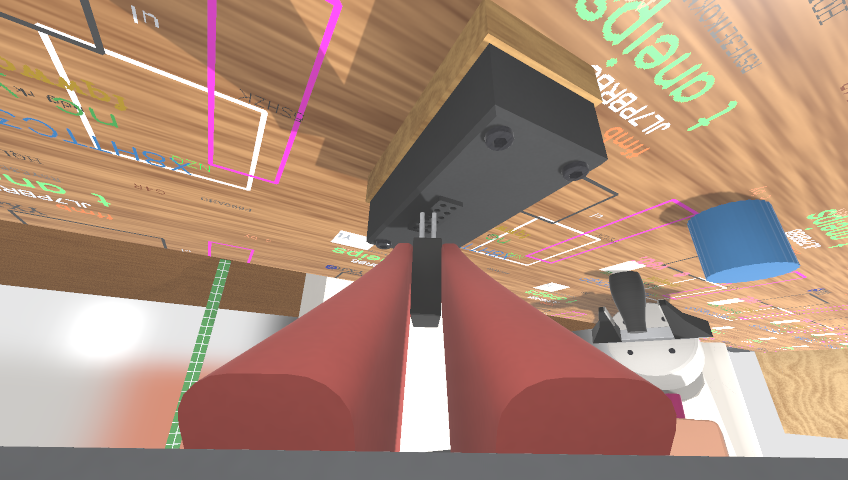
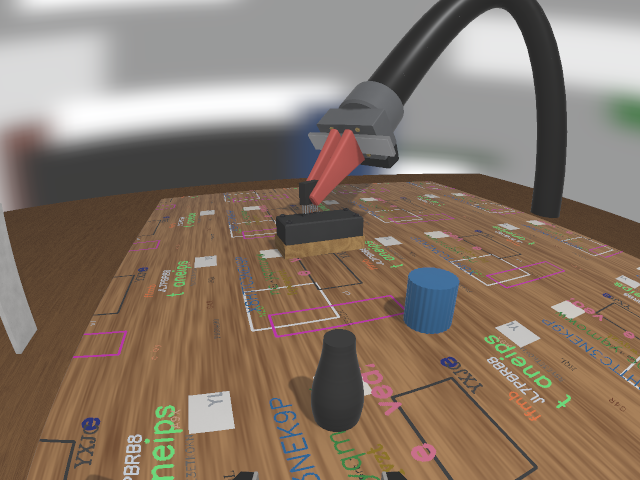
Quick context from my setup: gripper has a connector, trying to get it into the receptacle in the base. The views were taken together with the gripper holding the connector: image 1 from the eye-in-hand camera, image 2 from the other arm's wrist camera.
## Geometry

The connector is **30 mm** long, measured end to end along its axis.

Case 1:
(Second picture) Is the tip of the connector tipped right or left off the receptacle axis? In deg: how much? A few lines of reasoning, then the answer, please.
Tip at (310, 211)
30 mm back along its center line: (309, 181)
If it were straight, that would be at (310, 181)
The difference has a component of 0.5 px left
At about 1.03 px/mm, that's 0.5 / 1.03 = 0.5 mm
Its tail end leans asin(0.5 / 30) = 1° that way, so its tip points right
So: right, 1°
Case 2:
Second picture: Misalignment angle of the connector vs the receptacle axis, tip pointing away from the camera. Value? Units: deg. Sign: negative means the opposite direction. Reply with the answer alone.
0
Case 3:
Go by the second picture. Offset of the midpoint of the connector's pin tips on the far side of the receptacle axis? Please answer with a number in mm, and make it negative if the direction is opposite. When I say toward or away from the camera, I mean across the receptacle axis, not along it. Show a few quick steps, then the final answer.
The second picture: tip at (310, 211), receptacle at (312, 213)
The first picture: tip at (428, 226), receptacle at (433, 219)
Let g be the gap along the axis, d the offset away from the second picture's camera, and s the offset to the right in the second picture
s ≈ -2.3 mm
In the second picture it looks 1.7 mm out along the axis: 0.97 g + 0.26 d = 1.7
In the first picture it looks -1.7 mm across the axis (right is positive): -0.66 d + 0.75 s = -1.7
Solving: g = 1.8 mm, d = 0.0 mm
So: 0.0
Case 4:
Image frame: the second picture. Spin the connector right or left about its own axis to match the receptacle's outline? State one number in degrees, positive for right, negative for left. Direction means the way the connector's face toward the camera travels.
-28
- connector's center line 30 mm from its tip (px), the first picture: (425, 320)
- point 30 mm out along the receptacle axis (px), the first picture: (432, 313)
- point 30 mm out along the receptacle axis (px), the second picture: (312, 183)
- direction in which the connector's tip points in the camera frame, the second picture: [0.02, 0.94, 0.33]
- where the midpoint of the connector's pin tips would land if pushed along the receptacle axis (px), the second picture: (310, 213)
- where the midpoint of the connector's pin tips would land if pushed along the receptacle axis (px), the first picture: (428, 221)
